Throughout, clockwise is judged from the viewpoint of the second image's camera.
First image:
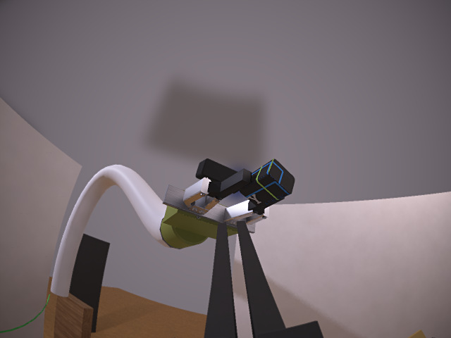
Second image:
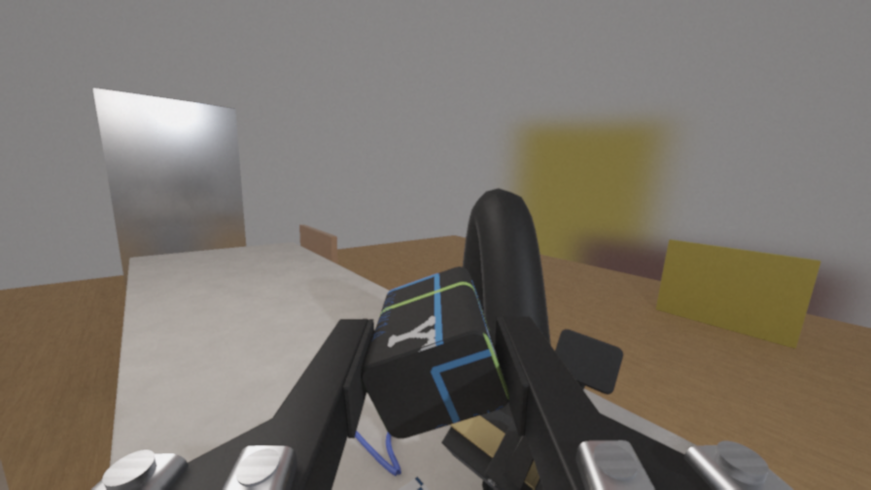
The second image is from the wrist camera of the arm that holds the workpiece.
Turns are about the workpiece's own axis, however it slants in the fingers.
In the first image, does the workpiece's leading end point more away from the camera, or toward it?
Toward
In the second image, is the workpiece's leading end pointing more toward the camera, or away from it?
Away
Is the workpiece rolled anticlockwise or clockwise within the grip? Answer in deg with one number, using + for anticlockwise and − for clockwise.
20
